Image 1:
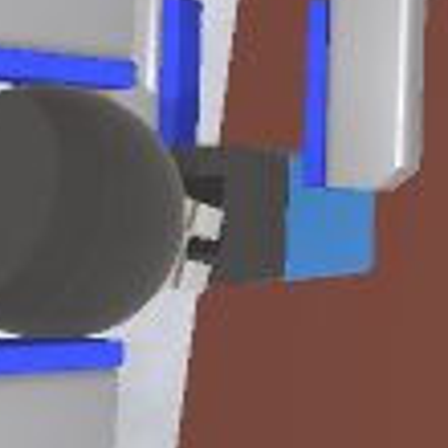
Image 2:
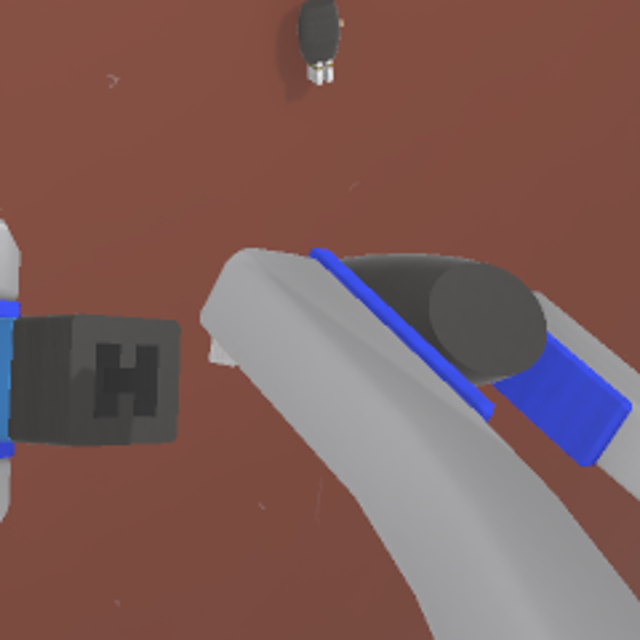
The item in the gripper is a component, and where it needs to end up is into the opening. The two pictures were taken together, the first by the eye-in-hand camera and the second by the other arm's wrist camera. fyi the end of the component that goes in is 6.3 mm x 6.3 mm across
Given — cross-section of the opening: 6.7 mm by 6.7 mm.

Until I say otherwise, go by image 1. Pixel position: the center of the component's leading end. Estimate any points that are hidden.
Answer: (173, 245)
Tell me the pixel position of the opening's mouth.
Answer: (181, 213)
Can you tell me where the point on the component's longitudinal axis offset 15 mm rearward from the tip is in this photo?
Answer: (88, 221)
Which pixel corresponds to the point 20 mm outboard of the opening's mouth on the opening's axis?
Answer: (73, 211)
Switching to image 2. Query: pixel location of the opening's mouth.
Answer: (127, 380)
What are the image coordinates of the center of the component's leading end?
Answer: (243, 332)
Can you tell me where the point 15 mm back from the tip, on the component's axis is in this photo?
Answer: (359, 326)
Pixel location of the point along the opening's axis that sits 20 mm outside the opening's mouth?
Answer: (281, 382)
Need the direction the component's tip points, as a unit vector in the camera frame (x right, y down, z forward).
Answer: [-0.73, 0.04, 0.68]
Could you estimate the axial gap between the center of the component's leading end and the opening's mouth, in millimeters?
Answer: 12.7 mm
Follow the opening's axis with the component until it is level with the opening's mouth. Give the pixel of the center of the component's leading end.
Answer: (150, 334)
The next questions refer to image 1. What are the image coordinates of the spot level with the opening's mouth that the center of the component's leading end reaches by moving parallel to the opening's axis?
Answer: (232, 244)
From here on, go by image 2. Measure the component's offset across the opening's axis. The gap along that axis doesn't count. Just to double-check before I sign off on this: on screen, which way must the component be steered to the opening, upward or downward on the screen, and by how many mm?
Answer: Downward, 4.2 mm
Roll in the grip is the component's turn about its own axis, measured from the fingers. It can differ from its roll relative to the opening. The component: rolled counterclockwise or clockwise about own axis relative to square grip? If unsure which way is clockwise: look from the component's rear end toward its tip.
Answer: Clockwise
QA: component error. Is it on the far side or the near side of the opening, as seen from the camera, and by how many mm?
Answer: Far side, 2.6 mm
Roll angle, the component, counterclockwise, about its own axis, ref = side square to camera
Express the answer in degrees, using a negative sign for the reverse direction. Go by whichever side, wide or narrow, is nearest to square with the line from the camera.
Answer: -13.8
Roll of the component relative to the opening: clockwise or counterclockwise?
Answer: Clockwise
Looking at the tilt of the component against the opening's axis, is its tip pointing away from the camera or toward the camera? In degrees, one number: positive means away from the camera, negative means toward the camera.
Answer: 6.7
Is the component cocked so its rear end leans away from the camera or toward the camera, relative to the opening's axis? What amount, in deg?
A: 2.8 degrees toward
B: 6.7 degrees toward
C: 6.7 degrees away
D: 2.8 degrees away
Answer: B
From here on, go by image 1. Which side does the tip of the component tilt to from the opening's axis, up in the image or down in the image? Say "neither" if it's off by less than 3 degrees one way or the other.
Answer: Down
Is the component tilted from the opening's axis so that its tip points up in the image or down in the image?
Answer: Down
